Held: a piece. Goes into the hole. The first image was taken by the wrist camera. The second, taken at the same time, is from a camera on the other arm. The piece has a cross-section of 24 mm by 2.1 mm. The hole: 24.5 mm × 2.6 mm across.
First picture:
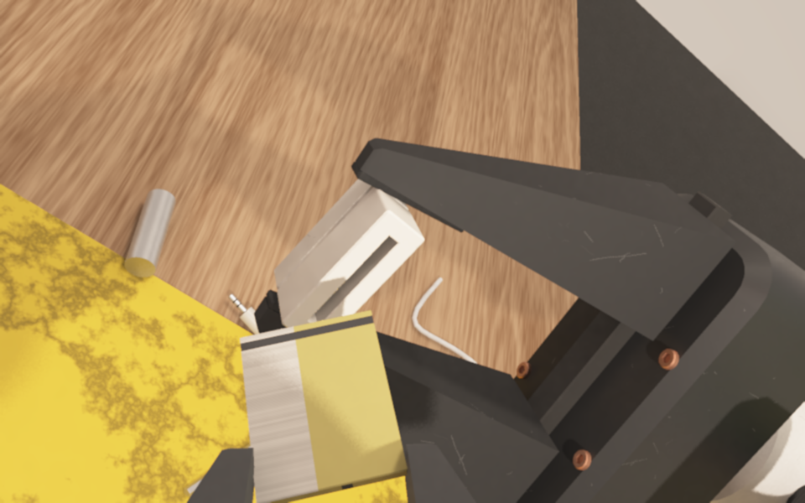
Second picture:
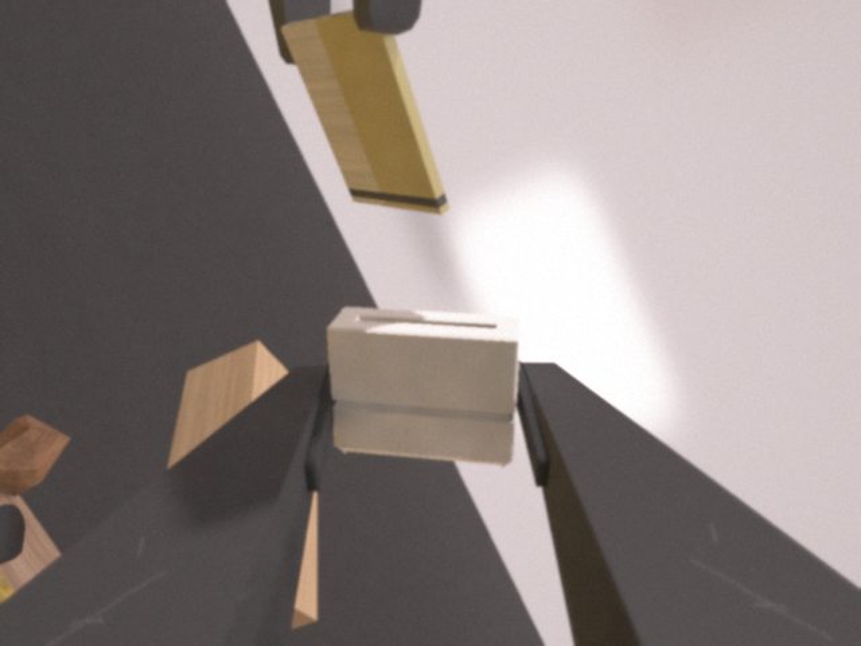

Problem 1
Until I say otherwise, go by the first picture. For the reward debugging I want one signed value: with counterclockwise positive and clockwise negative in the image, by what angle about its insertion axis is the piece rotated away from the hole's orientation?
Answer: -37°

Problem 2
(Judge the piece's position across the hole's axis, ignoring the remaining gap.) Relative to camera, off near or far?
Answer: Near

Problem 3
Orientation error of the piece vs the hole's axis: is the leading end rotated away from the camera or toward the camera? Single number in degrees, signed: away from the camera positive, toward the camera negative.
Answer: -22

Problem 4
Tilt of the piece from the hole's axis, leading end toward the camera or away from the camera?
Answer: toward

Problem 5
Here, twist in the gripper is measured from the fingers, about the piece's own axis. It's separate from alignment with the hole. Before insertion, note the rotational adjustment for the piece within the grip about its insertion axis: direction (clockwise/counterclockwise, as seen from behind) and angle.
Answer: Clockwise, 8°

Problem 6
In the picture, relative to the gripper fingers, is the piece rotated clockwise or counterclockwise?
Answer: It's rotated counterclockwise.

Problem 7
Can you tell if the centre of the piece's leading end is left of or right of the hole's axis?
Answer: left
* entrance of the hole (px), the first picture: [353, 282]
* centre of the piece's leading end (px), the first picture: [306, 326]
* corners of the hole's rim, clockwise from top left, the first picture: [389, 236], [398, 243], [318, 327], [308, 320]
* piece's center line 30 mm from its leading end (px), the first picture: [331, 478]
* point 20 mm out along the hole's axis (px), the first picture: [369, 333]
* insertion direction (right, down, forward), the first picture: [-0.20, -0.43, 0.88]
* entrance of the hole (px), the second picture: [425, 321]
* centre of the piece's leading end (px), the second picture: [398, 205]
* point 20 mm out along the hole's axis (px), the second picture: [426, 206]
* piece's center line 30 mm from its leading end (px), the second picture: [332, 29]
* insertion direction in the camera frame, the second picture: [0.00, 0.93, 0.37]
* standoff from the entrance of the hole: 18.2 mm
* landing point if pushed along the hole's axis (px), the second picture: [399, 301]
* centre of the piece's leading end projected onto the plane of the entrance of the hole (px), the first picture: [297, 279]
